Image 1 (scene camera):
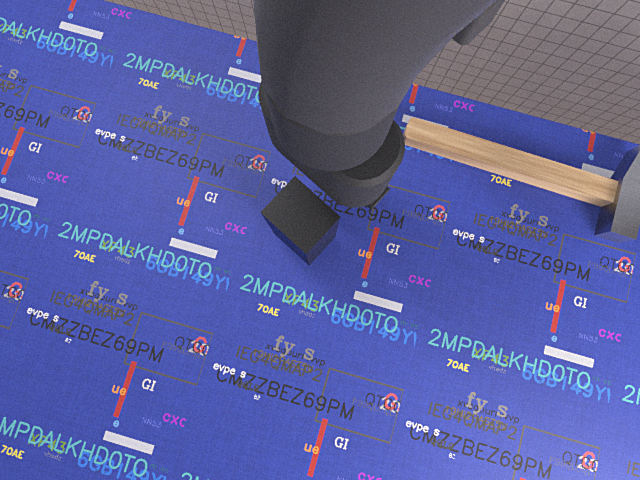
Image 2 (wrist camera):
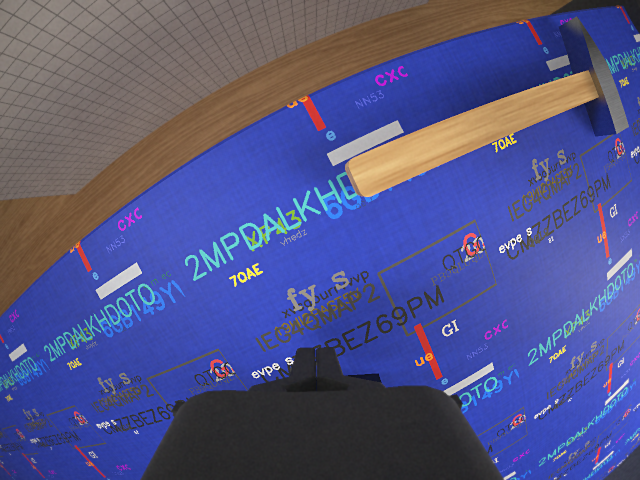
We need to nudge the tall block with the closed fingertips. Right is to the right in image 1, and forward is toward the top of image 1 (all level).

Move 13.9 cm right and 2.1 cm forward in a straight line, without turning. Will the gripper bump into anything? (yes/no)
no
